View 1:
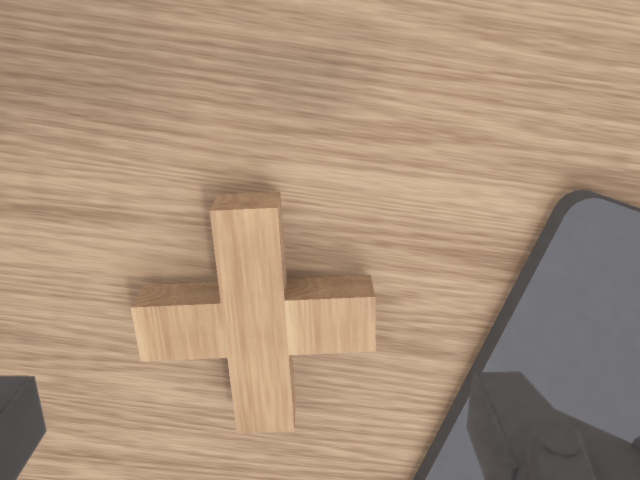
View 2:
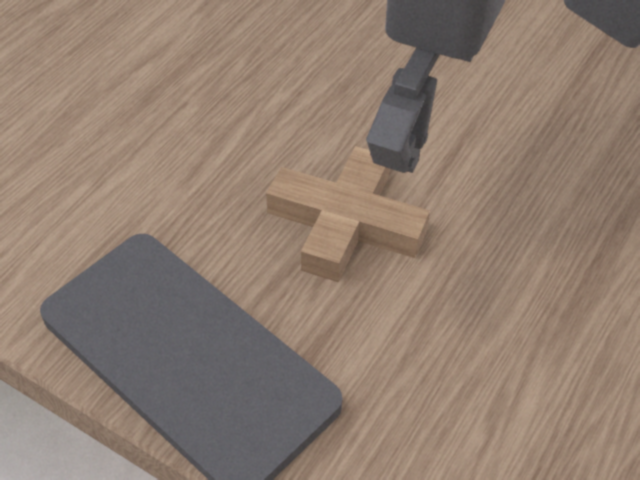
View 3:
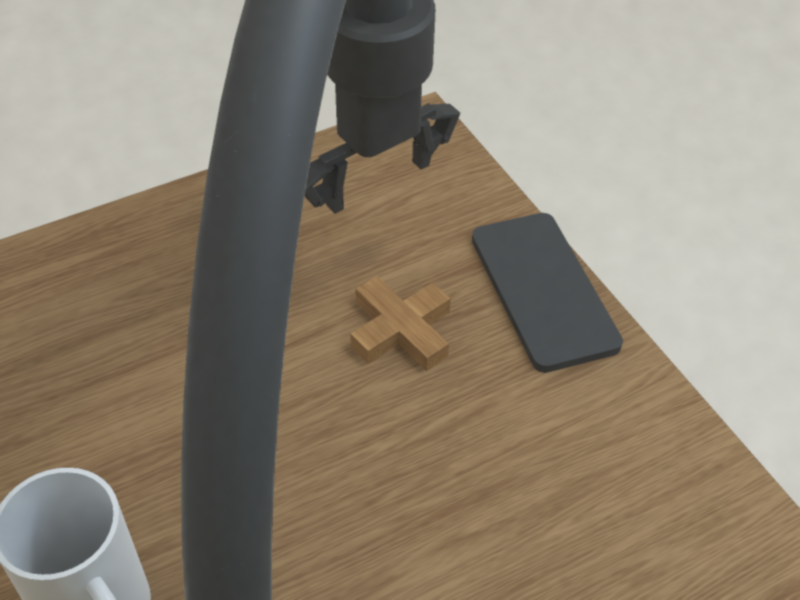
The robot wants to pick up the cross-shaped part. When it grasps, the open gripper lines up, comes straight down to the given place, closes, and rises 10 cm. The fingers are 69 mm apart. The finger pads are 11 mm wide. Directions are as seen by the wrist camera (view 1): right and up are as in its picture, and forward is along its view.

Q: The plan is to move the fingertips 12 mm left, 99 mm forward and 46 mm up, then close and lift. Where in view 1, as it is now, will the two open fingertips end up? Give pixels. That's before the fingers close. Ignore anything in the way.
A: (145, 179) and (355, 178)

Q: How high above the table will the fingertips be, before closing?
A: 5 mm

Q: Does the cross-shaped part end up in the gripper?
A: No.

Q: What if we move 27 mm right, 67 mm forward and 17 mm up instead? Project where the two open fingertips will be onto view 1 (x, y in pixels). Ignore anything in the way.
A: (253, 273) and (505, 271)

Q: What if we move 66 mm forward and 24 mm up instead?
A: (155, 246) and (407, 245)

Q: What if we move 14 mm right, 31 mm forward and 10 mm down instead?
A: (175, 408) and (498, 406)

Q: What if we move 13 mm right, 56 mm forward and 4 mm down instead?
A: (193, 361) and (464, 359)

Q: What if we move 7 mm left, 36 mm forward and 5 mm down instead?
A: (84, 379) and (394, 376)

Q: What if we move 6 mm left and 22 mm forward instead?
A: (65, 372) and (412, 370)
